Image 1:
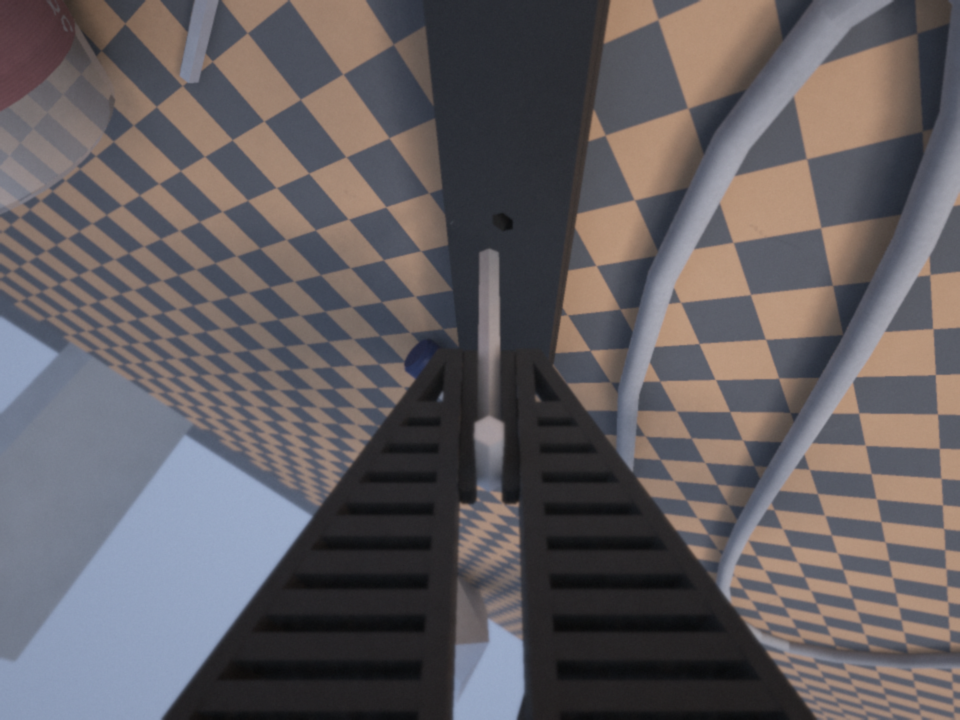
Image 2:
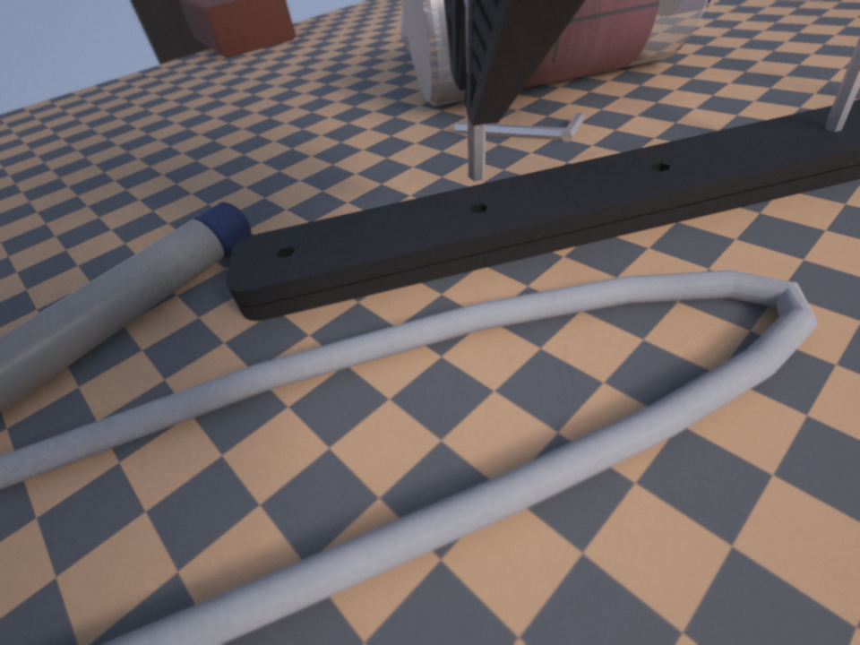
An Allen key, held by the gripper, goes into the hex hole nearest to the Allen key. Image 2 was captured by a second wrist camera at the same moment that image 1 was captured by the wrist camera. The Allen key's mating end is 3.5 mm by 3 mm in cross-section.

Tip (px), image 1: [489, 255]
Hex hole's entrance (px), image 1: [502, 222]
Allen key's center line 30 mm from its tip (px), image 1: [489, 427]
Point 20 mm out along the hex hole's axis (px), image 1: [456, 310]
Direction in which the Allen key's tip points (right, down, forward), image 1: [0.00, -0.84, 0.54]
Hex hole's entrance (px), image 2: [478, 208]
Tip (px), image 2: [476, 176]
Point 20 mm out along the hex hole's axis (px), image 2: [470, 115]
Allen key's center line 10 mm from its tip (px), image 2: [476, 138]
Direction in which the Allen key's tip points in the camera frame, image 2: [0.06, 0.46, 0.88]
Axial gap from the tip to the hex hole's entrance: 7.8 mm
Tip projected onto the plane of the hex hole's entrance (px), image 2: [479, 209]
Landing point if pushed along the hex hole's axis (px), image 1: [505, 223]
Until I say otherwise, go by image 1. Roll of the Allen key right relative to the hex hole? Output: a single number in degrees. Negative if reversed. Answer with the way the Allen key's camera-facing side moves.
1
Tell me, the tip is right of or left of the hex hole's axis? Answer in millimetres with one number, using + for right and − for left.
0.5
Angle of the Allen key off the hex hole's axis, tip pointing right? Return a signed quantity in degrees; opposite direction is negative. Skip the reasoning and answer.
-20
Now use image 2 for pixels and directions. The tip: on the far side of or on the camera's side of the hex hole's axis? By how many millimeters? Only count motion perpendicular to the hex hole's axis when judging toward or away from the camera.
Camera's side, 0.5 mm
